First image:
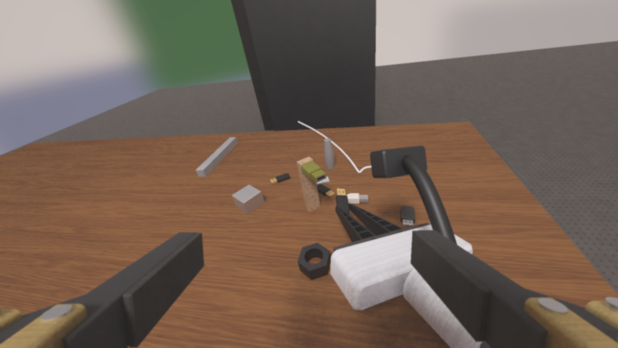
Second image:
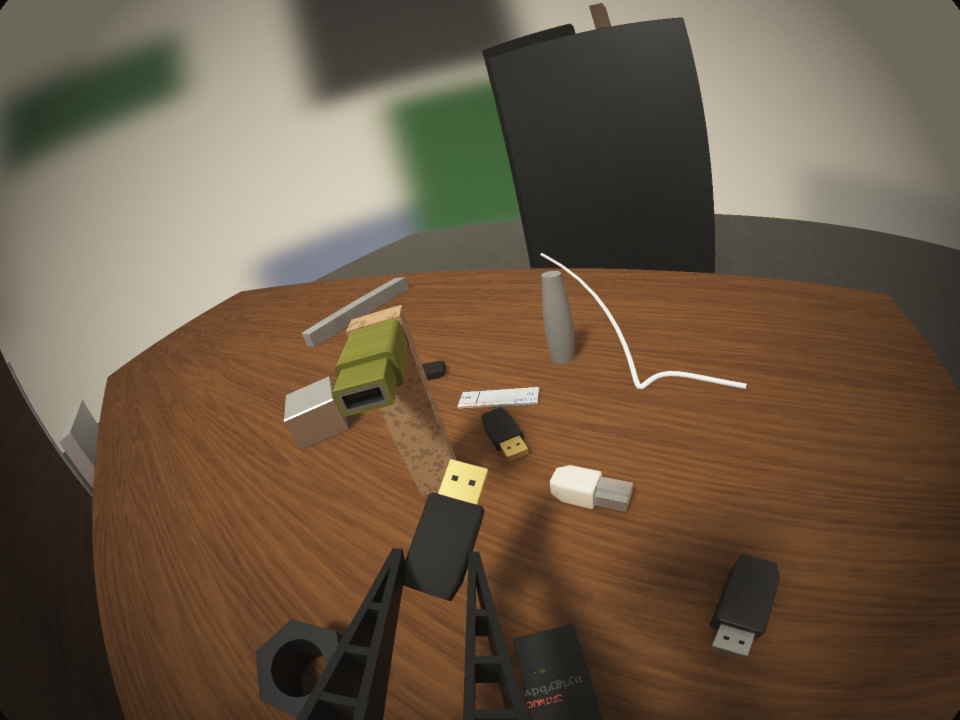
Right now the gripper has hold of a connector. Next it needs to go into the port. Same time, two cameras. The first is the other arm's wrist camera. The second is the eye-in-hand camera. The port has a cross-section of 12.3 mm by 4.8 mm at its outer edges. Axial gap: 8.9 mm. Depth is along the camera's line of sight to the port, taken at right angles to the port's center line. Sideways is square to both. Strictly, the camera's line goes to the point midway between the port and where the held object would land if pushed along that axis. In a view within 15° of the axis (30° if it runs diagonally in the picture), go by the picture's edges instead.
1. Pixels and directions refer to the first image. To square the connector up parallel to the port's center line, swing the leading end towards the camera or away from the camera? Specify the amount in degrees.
0°
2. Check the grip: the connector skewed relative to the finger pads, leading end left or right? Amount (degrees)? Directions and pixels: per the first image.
16° right
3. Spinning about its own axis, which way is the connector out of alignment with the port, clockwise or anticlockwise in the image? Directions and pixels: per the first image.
It's out clockwise.
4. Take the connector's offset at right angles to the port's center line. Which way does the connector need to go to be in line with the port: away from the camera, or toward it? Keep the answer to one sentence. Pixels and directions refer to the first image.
It needs to go toward the camera.
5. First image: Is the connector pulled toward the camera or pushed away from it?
pushed
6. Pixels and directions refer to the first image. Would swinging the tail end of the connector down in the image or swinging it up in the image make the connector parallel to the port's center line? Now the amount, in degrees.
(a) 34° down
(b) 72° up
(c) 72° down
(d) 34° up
d
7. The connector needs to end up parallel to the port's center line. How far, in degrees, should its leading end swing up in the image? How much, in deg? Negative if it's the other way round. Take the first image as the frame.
-34
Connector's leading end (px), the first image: (340, 189)
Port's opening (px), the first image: (321, 178)
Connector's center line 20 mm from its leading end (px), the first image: (342, 201)
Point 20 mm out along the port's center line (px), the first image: (328, 184)
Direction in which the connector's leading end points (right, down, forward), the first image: [-0.05, -0.78, 0.62]
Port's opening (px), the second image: (362, 398)
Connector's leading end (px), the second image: (469, 466)
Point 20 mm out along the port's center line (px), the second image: (352, 442)
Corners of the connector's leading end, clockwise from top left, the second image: (450, 458), (488, 468), (488, 473), (451, 463)
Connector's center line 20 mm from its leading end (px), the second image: (449, 526)
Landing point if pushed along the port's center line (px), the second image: (466, 447)
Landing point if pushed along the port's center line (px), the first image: (337, 186)
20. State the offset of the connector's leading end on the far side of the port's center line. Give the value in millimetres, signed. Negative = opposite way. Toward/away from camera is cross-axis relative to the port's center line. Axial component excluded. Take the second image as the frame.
18
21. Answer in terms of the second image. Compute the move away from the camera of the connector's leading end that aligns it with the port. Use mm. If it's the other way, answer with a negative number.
-18
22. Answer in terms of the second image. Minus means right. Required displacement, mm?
32 mm
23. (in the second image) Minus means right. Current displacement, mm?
-32 mm
